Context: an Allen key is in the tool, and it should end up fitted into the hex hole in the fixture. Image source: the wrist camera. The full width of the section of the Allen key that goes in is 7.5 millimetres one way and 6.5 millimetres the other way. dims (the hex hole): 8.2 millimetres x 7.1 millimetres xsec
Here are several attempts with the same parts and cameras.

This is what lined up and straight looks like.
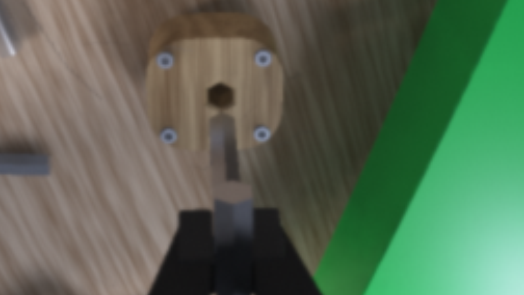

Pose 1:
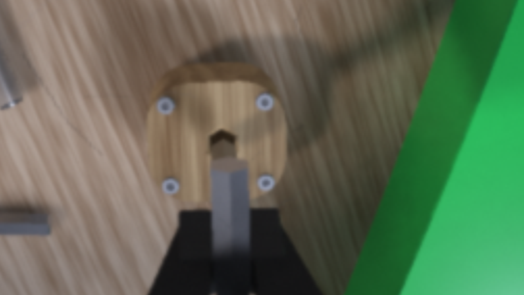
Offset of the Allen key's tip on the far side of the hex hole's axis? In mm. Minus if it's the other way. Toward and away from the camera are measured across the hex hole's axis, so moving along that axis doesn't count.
0
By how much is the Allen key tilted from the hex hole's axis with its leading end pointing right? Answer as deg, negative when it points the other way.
0
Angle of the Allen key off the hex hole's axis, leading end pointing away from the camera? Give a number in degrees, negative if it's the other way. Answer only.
0
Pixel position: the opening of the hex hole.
x=222, y=143
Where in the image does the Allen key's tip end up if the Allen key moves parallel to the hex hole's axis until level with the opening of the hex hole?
x=222, y=143

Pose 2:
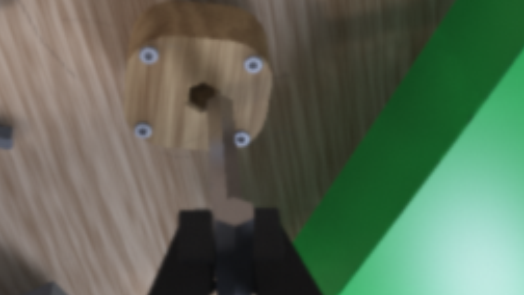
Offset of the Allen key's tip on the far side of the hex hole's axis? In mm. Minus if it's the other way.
1
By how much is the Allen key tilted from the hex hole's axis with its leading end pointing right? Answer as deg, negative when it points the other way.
-1
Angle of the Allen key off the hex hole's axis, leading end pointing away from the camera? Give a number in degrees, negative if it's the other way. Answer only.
1
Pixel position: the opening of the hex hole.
x=202, y=97
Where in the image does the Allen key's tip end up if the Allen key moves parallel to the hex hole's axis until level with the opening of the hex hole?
x=219, y=99
